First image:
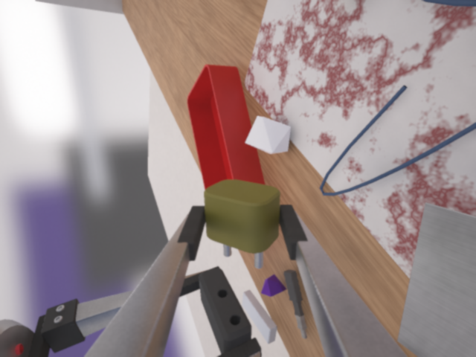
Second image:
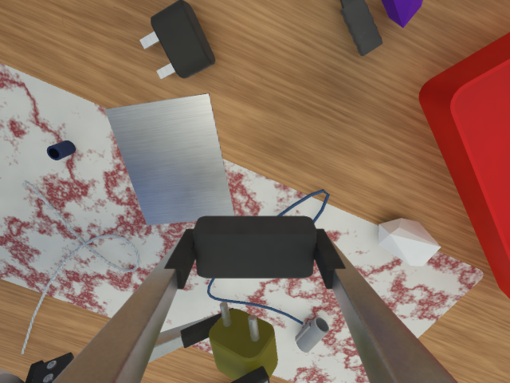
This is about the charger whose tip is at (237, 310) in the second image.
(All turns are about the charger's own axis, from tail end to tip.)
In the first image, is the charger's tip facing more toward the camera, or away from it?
Away
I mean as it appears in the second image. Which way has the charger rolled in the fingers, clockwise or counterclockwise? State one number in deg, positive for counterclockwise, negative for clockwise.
31
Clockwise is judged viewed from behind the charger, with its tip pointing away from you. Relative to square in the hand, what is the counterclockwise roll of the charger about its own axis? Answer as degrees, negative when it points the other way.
-31
